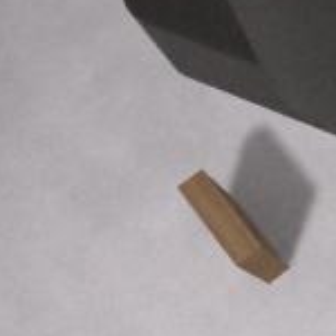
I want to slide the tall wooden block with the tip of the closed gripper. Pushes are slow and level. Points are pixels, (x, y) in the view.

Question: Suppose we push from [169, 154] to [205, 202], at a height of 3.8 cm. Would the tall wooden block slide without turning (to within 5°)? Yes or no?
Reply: Yes
